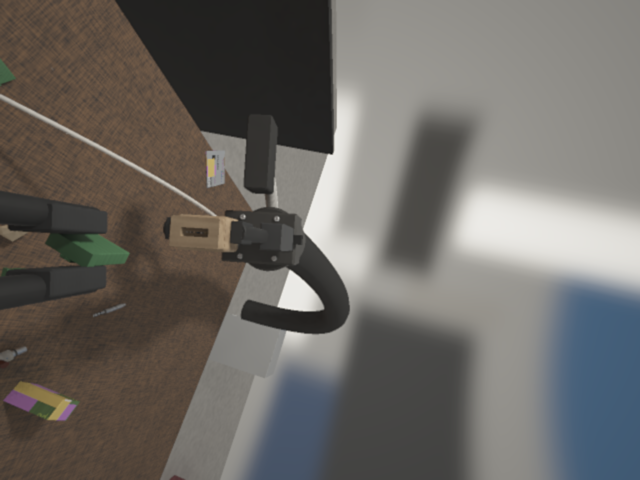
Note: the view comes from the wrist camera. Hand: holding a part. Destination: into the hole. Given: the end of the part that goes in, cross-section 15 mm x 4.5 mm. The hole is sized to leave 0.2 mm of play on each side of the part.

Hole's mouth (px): [194, 232]
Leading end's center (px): [111, 248]
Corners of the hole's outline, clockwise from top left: [180, 226], [208, 228], [208, 237], [180, 235]
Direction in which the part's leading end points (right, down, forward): [0.11, 0.02, 0.99]
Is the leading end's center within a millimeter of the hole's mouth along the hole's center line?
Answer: No
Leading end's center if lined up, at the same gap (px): [127, 225]
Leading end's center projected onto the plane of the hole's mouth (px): [183, 248]
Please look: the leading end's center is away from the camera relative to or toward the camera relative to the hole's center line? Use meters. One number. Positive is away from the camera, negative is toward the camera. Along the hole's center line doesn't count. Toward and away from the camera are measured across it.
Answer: 0.006
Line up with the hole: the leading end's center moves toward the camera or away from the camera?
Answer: Toward
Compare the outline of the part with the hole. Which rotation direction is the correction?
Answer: Counterclockwise
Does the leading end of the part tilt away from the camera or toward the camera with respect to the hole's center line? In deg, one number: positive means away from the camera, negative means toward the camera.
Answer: -3
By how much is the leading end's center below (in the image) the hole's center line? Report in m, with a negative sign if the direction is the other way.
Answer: 0.009
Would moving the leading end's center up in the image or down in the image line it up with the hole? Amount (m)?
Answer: Up, 0.009 m
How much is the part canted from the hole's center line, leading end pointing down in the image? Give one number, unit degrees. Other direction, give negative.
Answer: 0
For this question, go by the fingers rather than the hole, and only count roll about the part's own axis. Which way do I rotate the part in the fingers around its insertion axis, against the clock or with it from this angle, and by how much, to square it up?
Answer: Against the clock, 28°
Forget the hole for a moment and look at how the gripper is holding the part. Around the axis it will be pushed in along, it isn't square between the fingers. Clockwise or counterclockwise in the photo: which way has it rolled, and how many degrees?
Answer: clockwise, 28 degrees
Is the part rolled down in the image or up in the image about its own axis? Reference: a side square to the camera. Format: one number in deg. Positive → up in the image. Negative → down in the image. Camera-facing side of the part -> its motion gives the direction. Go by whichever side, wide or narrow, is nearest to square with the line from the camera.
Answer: -29
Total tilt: 3 degrees
